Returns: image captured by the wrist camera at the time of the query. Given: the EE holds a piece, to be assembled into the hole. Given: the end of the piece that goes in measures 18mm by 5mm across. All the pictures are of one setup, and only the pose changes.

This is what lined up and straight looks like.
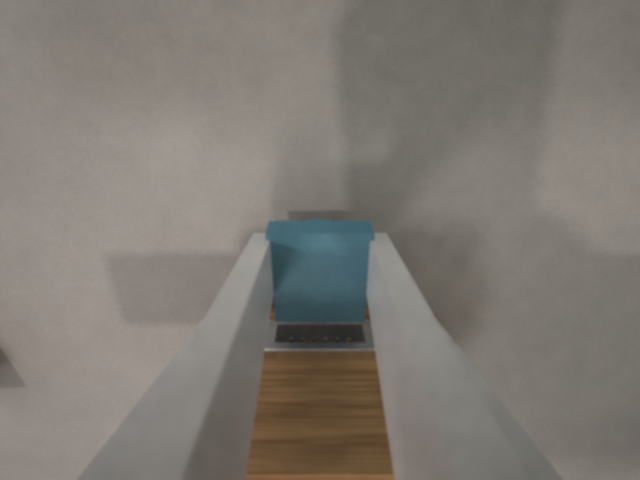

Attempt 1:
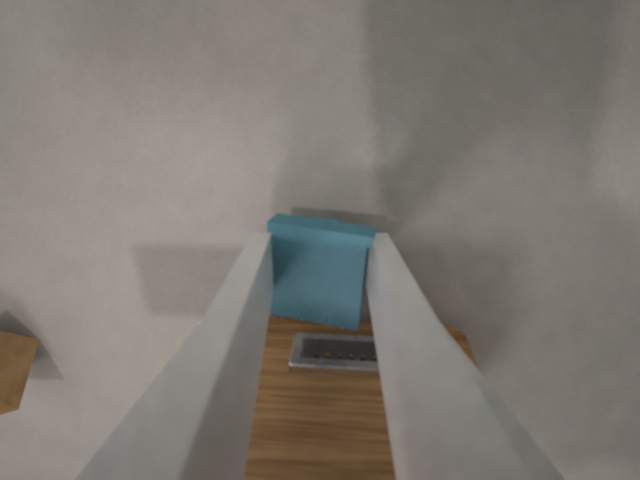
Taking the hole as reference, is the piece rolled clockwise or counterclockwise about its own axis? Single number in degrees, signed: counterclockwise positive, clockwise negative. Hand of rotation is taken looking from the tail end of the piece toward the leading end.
-10
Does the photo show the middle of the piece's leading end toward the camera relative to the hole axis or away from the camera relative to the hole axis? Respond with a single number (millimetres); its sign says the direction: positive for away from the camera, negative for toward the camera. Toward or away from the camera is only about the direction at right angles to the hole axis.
0.9

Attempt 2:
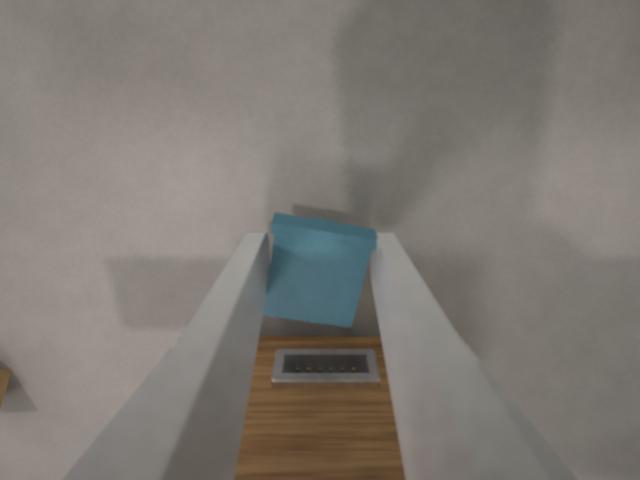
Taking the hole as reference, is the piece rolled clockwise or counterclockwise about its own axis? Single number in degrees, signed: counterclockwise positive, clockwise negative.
1
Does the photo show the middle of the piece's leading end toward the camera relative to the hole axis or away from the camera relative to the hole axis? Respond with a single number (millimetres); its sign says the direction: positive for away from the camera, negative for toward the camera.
-0.3

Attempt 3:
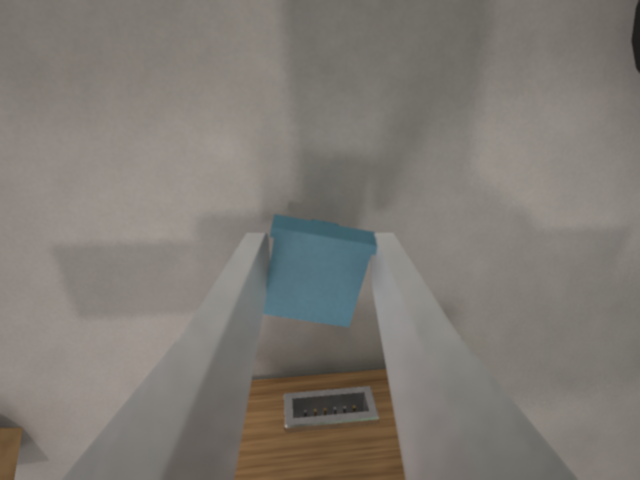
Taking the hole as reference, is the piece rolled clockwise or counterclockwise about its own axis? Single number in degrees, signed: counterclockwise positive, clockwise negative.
-6
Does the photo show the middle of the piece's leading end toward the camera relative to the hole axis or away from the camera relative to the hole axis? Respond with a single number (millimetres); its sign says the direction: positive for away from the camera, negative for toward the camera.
-2.2
